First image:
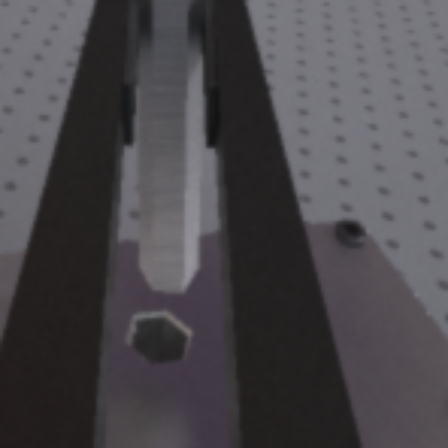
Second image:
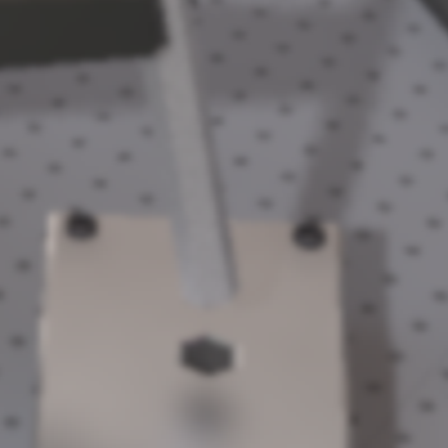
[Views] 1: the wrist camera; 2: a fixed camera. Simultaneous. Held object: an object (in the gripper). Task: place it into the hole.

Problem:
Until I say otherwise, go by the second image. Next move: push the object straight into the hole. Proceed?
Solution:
Not yet. Swing the object's back end 12 degrees right and 11 degrees towards the camera, pivoting on its tip. Turn it 18 degrees counterclockwise, as seen from its back end. Then slide it straight in.
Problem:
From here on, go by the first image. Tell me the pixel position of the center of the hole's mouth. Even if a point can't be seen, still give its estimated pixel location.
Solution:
(159, 336)
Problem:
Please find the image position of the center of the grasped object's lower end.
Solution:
(168, 269)
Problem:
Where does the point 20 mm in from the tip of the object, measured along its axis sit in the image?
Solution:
(169, 173)
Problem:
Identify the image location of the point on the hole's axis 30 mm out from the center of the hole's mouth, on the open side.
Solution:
(185, 160)
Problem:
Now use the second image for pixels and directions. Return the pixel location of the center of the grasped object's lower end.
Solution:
(212, 297)
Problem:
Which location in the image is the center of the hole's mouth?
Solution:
(208, 355)
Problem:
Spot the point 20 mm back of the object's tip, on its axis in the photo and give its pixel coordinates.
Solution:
(192, 181)
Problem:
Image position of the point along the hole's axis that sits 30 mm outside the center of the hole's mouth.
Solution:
(216, 201)
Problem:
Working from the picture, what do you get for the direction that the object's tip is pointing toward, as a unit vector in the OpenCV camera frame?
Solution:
[0.19, 0.92, 0.35]
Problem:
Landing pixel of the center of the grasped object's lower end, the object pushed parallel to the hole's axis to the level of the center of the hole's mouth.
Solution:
(209, 355)
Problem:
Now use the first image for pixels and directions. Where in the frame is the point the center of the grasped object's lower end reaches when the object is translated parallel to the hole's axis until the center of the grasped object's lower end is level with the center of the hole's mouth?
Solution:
(158, 335)
